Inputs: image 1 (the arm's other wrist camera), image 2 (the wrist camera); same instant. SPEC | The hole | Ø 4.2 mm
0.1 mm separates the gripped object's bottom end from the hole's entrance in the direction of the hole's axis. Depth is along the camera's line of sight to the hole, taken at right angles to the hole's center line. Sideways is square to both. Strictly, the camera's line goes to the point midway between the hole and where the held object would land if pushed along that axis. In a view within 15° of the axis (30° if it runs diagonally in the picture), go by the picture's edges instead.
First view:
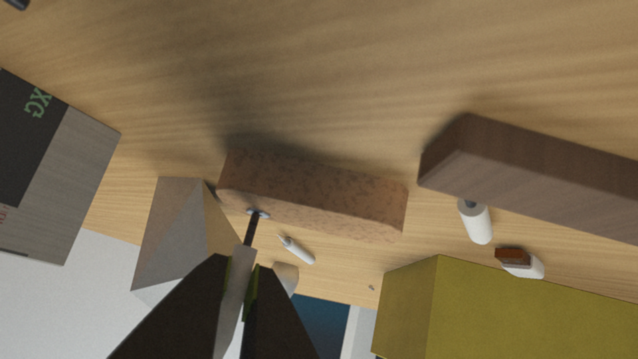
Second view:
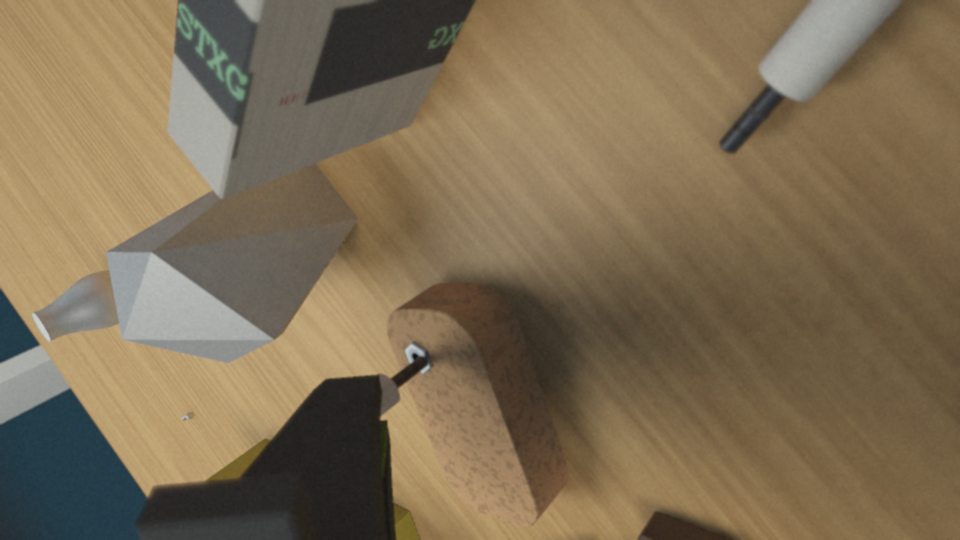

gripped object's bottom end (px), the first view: (256, 212)
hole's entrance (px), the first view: (257, 214)
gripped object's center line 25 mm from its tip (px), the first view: (237, 275)
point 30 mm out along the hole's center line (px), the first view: (235, 289)
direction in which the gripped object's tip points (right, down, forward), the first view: [0.23, -0.91, 0.33]
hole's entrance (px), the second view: (417, 358)
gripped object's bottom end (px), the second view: (424, 360)
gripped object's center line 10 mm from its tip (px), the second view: (398, 380)
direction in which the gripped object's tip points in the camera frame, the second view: [0.63, -0.42, 0.65]
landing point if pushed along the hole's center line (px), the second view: (425, 360)
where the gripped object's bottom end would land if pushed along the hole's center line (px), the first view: (256, 212)
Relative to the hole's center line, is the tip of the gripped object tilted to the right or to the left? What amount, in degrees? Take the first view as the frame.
0°
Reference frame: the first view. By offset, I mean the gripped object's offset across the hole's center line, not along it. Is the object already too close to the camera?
Yes
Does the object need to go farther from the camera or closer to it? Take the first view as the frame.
Farther from the camera, by 3.4 mm.
